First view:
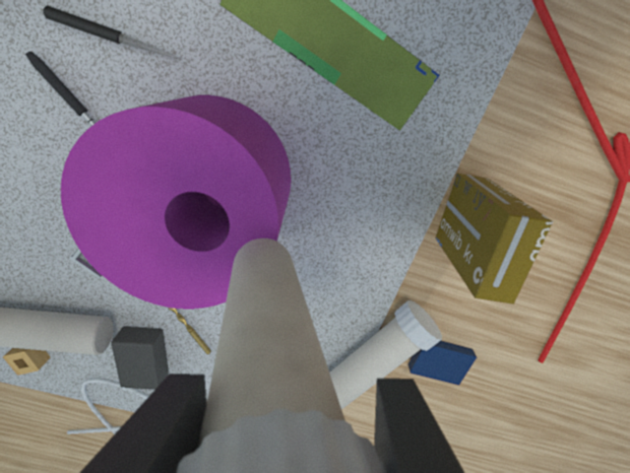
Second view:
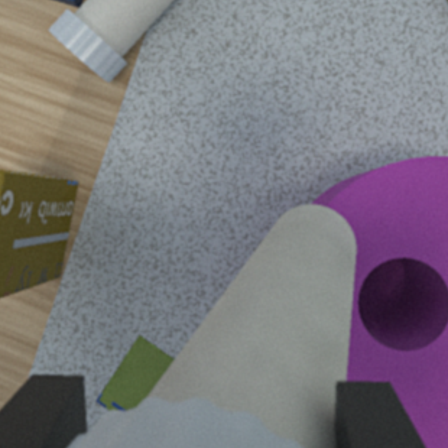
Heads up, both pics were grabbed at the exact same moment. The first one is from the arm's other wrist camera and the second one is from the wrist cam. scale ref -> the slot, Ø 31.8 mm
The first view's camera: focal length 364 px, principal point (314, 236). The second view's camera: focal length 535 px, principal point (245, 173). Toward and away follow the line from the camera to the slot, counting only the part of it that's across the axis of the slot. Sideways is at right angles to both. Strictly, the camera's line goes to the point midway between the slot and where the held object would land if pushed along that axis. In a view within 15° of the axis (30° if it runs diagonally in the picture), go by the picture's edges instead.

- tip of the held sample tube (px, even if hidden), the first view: (263, 266)
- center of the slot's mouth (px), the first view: (197, 222)
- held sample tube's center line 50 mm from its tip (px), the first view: (266, 309)
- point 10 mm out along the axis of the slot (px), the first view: (190, 231)
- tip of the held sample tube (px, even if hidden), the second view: (312, 246)
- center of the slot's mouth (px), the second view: (404, 304)
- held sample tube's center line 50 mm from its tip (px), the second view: (291, 300)
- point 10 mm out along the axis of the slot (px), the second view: (412, 309)
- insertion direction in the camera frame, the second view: [0.04, 0.06, 1.00]
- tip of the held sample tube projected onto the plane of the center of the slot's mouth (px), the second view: (310, 244)
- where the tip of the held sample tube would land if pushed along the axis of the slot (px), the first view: (265, 259)

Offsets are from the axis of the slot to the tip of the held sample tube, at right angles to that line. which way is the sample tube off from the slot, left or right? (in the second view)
left

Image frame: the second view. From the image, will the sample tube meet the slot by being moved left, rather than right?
No

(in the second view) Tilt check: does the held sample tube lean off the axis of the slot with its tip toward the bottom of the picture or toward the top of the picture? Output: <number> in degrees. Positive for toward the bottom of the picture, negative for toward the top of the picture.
-11

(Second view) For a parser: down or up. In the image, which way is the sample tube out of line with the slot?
up

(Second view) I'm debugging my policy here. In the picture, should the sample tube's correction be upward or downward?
Downward

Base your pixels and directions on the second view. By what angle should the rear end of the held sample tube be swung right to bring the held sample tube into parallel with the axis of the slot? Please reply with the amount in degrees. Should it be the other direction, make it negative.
10

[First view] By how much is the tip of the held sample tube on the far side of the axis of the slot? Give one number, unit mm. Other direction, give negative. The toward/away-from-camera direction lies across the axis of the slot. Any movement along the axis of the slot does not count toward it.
1.1

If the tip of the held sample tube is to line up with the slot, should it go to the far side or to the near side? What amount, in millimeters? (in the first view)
near side, 1.1 mm

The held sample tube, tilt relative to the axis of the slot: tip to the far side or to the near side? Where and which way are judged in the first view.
far side

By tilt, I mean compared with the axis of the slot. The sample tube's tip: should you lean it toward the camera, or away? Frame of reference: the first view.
toward
